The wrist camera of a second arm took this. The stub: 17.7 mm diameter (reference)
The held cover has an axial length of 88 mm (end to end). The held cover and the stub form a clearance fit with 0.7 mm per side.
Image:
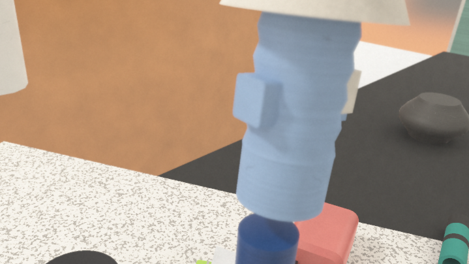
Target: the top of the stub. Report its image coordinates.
(268, 230)

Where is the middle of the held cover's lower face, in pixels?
(279, 199)

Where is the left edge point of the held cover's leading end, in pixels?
(236, 191)

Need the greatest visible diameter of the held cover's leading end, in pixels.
88 px

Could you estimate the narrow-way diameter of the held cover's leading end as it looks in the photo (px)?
39 px

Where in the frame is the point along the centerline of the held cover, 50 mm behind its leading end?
(311, 13)

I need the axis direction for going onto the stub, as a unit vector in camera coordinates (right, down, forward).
[-0.05, 0.88, 0.47]

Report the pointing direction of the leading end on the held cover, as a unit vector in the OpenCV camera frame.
[-0.10, 0.92, 0.37]

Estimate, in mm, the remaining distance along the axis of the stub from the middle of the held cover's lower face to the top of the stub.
9.0 mm

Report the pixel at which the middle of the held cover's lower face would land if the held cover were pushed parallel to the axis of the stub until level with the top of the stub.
(275, 224)

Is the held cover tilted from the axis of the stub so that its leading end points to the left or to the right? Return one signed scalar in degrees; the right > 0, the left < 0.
-2

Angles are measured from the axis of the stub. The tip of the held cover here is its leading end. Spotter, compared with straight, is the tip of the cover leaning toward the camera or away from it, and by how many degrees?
Toward the camera, 7°

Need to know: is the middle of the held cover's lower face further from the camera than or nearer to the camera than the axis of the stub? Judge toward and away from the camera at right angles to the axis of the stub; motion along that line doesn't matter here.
Further

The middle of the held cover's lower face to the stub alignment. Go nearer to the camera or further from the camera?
Nearer
